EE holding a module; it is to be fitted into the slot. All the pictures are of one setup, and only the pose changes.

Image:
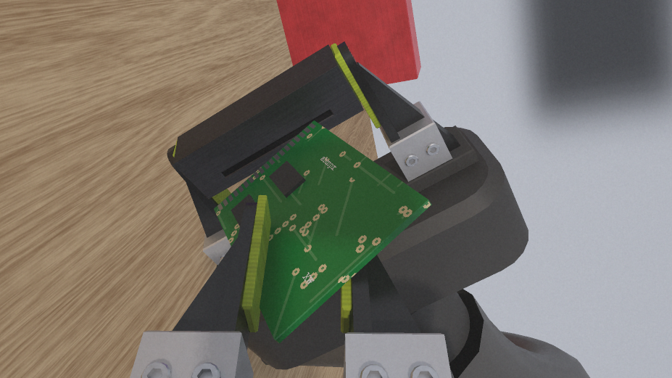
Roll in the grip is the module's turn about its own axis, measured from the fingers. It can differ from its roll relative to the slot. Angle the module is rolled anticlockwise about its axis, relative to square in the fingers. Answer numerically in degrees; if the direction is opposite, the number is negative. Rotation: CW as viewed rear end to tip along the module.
36
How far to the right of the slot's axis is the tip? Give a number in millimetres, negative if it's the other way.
-4
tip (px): [265, 165]
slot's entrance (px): [275, 144]
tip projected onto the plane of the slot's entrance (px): [264, 150]
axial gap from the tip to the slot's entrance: 8 mm

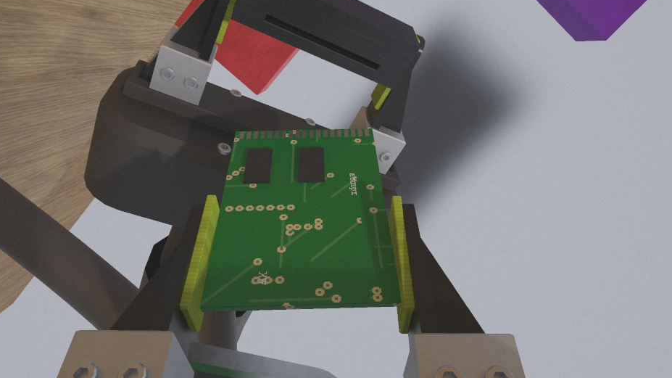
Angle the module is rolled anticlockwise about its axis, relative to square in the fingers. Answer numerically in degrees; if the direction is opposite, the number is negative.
0
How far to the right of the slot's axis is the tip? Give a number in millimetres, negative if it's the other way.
-6
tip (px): [304, 131]
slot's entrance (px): [324, 43]
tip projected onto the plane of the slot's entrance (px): [305, 81]
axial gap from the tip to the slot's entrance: 30 mm

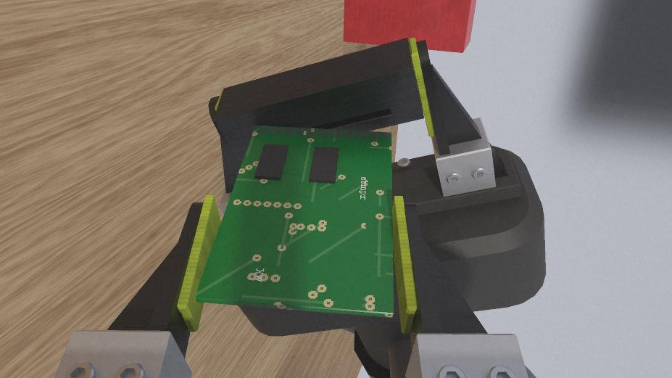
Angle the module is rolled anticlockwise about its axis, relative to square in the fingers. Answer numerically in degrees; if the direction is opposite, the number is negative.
0
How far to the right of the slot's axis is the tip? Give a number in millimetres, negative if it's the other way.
0
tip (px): [322, 130]
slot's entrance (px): [323, 128]
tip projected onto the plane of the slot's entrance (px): [323, 127]
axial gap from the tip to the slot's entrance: 1 mm

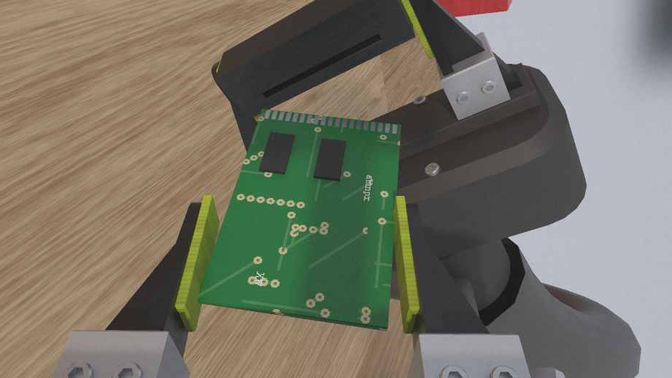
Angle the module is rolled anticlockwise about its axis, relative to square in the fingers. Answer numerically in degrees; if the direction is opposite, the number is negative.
-2
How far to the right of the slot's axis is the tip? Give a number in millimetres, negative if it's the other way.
4
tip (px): [331, 118]
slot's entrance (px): [318, 68]
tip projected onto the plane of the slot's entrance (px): [331, 86]
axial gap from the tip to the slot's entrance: 16 mm

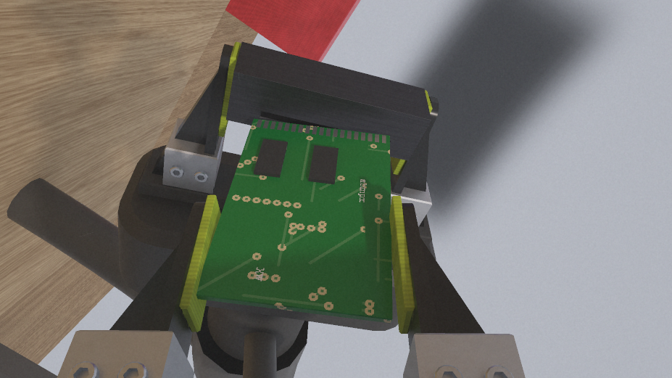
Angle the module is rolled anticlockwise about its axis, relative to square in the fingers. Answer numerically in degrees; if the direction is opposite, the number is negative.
-5
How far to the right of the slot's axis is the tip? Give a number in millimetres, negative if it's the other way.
-1
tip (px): [321, 128]
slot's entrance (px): [326, 129]
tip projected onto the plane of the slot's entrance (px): [321, 120]
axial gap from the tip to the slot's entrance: 4 mm

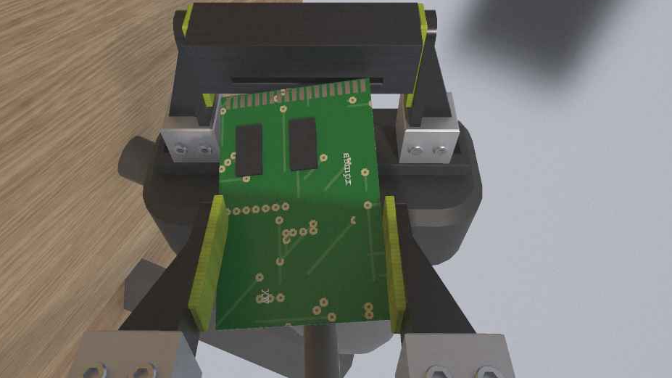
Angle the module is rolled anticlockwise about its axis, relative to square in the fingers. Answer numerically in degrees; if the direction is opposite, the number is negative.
9
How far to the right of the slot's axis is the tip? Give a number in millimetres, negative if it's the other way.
-3
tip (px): [294, 88]
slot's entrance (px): [306, 81]
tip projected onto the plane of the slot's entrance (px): [294, 81]
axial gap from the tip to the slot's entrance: 3 mm

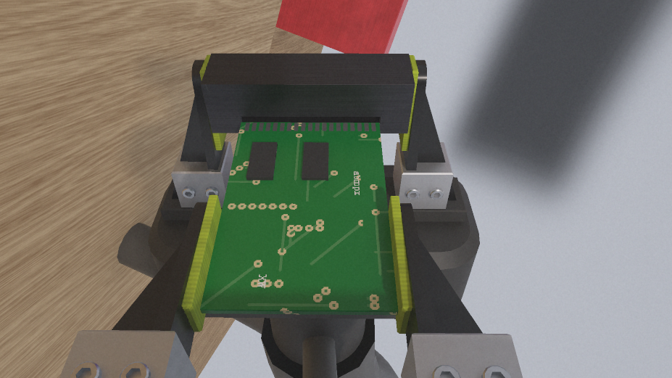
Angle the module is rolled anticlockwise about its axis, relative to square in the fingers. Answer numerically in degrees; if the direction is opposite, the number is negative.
0
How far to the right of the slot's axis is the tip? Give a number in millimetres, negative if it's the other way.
0
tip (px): [310, 124]
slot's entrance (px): [310, 120]
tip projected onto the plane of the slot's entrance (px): [310, 120]
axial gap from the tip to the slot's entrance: 2 mm

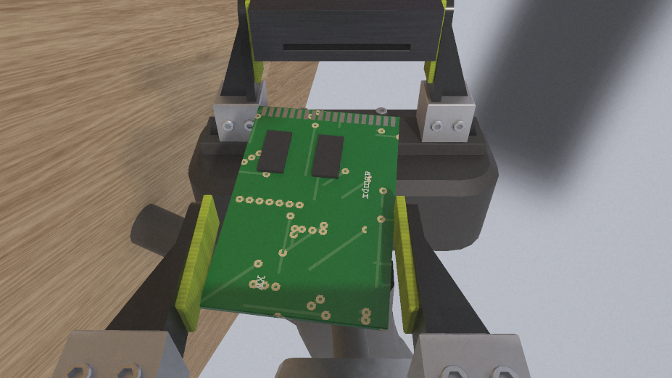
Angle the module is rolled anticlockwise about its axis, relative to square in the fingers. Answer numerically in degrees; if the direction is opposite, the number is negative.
0
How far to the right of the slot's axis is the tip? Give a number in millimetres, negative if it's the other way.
-5
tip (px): [328, 112]
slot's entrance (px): [346, 47]
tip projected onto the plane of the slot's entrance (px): [329, 58]
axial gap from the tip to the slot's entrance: 28 mm
